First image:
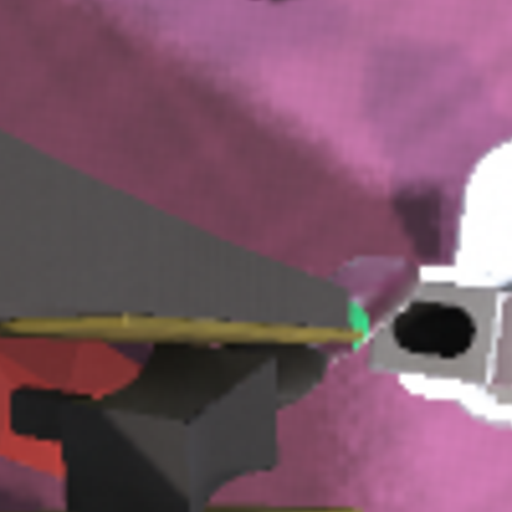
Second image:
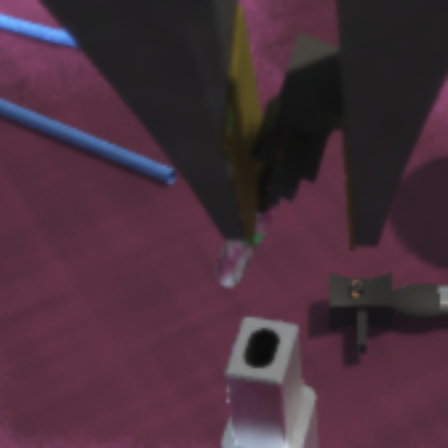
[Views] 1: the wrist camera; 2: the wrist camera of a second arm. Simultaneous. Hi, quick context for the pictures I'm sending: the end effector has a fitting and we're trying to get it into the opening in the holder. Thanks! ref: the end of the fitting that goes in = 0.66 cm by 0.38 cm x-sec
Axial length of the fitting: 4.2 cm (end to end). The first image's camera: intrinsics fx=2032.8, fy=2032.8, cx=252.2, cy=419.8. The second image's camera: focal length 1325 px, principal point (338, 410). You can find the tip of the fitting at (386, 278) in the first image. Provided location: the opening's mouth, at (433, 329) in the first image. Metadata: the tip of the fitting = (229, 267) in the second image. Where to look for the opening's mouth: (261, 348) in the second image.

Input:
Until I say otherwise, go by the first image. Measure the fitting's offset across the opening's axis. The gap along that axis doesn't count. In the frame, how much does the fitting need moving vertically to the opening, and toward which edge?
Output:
3.3 mm, toward the bottom edge
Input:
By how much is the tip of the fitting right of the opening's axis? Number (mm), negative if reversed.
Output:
0.5
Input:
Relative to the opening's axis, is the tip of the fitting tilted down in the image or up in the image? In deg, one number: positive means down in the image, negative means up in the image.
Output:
-20
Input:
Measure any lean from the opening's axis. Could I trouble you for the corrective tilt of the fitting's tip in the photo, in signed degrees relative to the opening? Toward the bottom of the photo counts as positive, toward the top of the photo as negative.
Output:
+20°
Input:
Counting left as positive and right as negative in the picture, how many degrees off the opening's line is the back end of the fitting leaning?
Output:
8°
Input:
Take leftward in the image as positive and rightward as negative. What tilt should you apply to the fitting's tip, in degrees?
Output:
8°
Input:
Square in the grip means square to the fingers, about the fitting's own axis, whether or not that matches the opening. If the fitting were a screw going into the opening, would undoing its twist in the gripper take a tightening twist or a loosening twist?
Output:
It would take a loosening twist of 9 degrees.
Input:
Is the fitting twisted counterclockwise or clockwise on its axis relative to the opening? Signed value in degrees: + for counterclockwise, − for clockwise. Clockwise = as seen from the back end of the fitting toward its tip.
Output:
1
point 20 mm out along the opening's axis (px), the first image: (370, 318)
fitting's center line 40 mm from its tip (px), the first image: (142, 458)
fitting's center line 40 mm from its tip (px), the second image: (317, 88)
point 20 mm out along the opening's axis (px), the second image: (251, 256)
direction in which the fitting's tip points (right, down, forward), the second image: [-0.31, 0.40, 0.86]
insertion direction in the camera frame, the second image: [0.02, 0.58, 0.82]
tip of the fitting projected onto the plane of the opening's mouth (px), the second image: (239, 344)
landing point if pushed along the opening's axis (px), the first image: (439, 291)
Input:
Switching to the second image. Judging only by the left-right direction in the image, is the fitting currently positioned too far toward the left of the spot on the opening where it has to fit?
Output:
Yes
